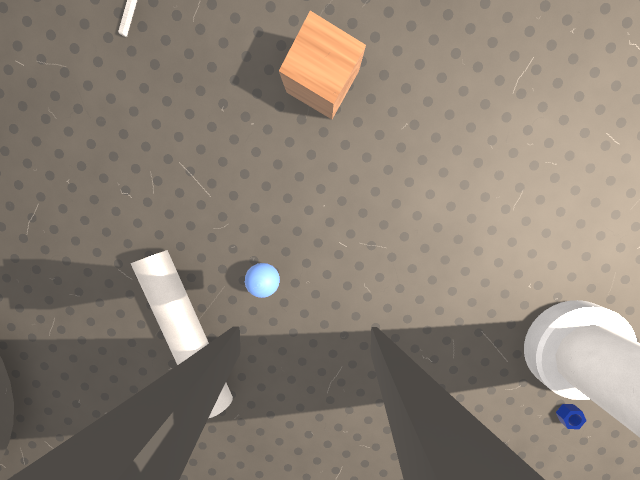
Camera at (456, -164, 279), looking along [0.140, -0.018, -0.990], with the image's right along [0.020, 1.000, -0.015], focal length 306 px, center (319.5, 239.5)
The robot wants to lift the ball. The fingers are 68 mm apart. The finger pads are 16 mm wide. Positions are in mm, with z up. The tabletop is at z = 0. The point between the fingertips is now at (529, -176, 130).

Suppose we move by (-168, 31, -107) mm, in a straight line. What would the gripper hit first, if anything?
The cube

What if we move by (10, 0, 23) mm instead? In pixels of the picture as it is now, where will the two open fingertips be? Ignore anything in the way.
(227, 383) and (378, 385)

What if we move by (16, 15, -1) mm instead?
(270, 366) and (398, 367)

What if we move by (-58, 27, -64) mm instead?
(299, 218) and (396, 218)

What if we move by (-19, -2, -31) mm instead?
(248, 286) and (360, 286)

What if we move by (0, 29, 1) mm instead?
(295, 339) and (428, 340)

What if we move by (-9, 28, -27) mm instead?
(298, 304) and (411, 304)

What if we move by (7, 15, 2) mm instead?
(269, 354) and (401, 355)

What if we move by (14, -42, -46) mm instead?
(198, 328) and (298, 329)
